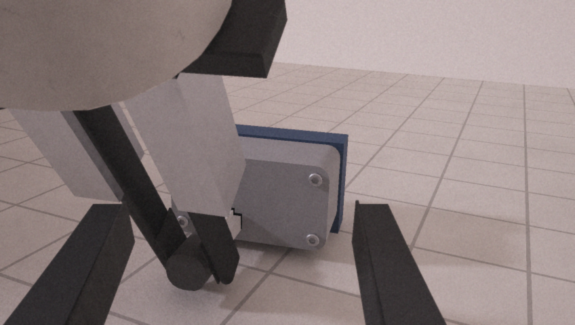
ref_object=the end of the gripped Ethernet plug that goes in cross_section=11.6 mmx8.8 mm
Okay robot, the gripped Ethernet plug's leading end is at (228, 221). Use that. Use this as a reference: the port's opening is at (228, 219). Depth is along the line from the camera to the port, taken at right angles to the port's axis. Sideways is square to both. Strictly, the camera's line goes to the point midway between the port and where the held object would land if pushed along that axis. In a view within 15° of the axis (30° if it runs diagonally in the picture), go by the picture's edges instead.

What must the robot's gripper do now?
It's lined up and straight, so guide it straight in.

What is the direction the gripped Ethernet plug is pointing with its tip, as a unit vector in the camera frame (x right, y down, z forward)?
[0.24, -0.31, 0.92]

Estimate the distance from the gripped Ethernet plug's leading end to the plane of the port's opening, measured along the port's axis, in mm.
1

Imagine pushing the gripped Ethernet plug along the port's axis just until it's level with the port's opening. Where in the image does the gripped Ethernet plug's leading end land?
(229, 219)

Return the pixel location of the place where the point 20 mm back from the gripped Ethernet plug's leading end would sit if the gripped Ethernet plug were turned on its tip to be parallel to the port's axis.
(210, 242)
